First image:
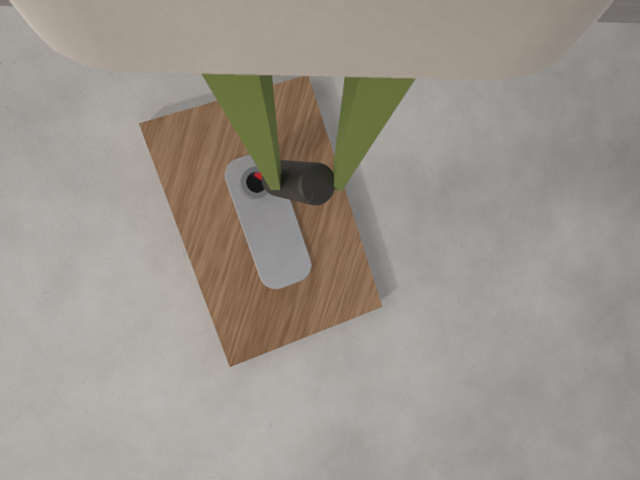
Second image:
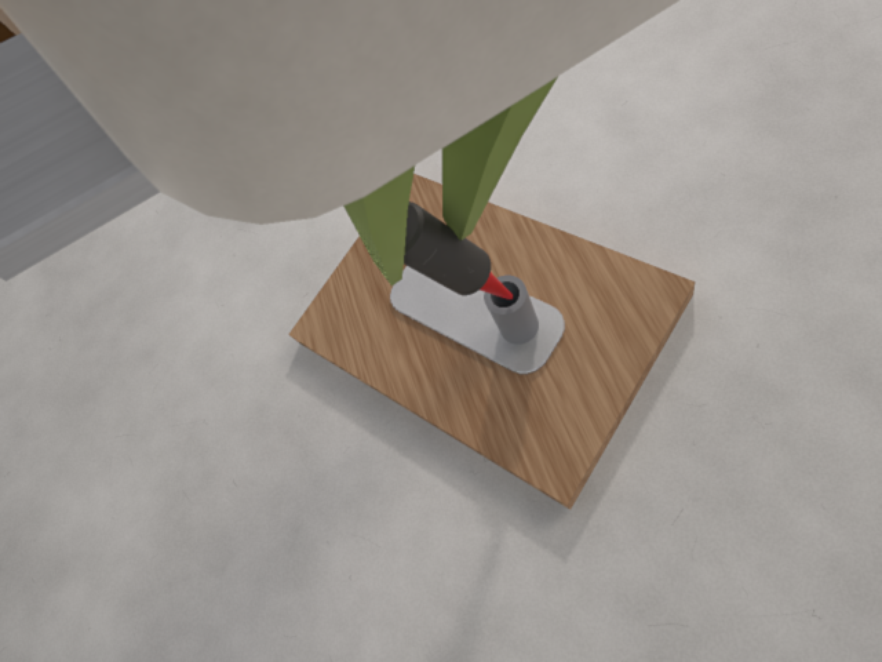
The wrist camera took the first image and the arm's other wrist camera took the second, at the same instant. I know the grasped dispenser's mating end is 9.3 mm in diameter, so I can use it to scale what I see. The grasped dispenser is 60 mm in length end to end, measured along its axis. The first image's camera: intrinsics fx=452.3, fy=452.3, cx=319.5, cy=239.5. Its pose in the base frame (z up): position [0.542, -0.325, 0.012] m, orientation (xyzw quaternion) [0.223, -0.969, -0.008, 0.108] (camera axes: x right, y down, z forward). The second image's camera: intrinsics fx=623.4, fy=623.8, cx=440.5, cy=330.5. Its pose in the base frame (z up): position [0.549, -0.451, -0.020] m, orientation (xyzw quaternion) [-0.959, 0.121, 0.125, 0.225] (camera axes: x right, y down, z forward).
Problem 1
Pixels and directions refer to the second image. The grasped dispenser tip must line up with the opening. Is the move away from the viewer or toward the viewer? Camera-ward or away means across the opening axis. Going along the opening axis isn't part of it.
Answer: Away
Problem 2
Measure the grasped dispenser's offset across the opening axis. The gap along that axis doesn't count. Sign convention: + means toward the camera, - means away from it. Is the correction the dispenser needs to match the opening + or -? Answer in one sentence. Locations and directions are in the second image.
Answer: The correction is -.
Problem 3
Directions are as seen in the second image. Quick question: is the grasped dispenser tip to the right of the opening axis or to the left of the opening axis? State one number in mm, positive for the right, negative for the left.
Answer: 1
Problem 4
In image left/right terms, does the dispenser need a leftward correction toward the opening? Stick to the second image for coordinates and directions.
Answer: Yes
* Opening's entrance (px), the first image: (256,182)
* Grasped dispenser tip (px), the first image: (256,174)
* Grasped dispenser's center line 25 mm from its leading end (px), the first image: (278,178)
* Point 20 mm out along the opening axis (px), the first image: (259,179)
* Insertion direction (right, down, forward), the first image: [-0.21, -0.06, 0.98]
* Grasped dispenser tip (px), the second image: (510,296)
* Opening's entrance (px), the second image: (505,294)
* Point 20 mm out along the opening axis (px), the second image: (492,266)
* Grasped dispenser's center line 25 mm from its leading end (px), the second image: (470,272)
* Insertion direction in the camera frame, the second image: [0.29, 0.40, 0.87]
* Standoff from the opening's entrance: 2 mm
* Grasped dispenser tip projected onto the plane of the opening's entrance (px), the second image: (511,299)
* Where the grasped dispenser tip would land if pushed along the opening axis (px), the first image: (256,175)
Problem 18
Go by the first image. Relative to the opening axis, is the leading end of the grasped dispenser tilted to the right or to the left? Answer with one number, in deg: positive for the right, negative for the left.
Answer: -18
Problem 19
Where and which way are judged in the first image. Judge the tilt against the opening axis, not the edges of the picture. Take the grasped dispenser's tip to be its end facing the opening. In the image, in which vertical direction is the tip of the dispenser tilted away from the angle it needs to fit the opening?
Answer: Up
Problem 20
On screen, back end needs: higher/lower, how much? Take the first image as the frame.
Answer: Higher, 7°
